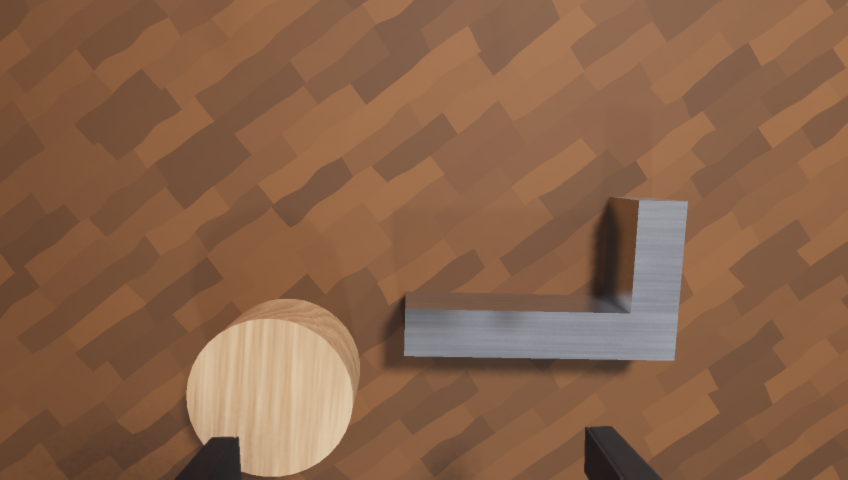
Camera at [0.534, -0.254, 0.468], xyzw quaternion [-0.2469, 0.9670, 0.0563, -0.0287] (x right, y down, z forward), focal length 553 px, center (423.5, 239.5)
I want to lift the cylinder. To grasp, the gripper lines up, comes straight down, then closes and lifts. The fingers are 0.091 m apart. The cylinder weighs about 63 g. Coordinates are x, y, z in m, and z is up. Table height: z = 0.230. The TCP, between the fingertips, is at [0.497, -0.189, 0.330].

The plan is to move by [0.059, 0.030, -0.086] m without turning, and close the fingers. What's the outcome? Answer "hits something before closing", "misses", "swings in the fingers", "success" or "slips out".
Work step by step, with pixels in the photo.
Open fingertips: [141, 348] and [362, 343]
Their height above the table: 0.014 m
Way in: clear.
The fingers overlap it by 0.019 m from their tips.
Width at the pads: 0.058 m
Once gripped, the pads press on it about 20° from head-on.
Weight: about 63 g
Center of mass: [279, 382], 0.015 m horizontally from the middle of where it's gripped
The pads can hold that.
Answer: success
